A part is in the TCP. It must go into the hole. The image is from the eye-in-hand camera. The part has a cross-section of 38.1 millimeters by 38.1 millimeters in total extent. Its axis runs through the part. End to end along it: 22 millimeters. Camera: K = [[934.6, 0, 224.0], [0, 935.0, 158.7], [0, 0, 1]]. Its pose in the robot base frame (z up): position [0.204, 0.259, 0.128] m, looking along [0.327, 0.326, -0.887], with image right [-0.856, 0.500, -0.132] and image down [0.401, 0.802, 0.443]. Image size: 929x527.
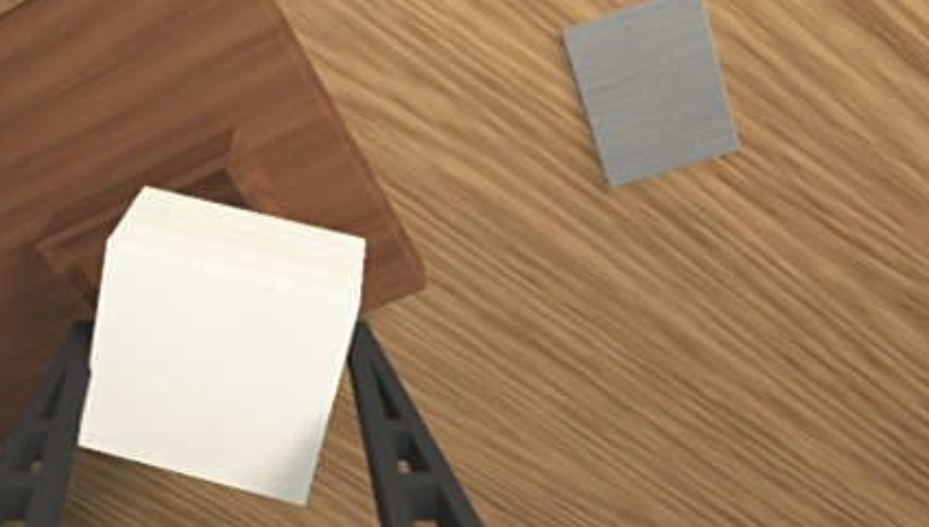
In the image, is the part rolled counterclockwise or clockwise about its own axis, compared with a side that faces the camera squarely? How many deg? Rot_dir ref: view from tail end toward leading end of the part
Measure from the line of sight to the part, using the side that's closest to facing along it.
Counterclockwise, 6°

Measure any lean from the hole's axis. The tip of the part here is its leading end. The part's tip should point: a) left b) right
a

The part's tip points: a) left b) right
b

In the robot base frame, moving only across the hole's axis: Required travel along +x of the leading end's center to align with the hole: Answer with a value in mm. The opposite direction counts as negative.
12.8

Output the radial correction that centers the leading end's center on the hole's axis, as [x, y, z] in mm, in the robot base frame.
[12.8, 0.6, 0.0]

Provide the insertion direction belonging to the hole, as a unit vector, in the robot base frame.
[0.00, 0.00, -1.00]

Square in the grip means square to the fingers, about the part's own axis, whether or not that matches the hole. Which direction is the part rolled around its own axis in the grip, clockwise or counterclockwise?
Clockwise

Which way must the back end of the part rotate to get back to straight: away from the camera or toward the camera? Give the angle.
Away from the camera, 5°

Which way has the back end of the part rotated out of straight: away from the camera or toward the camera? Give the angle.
Toward the camera, 5°

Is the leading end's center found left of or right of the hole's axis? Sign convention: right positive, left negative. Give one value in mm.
9.0

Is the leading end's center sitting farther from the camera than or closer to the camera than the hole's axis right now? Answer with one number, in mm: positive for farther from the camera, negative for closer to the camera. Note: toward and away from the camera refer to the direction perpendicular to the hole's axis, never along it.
-9.1
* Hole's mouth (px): [187, 290]
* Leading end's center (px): [233, 308]
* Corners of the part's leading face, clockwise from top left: [144, 186], [365, 239], [316, 422], [115, 370]
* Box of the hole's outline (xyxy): [48, 167, 327, 396]
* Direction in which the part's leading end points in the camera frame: [0.18, -0.35, 0.92]
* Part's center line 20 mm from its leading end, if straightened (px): [217, 382]
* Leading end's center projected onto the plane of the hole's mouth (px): [242, 263]
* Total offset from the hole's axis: 12.8 mm
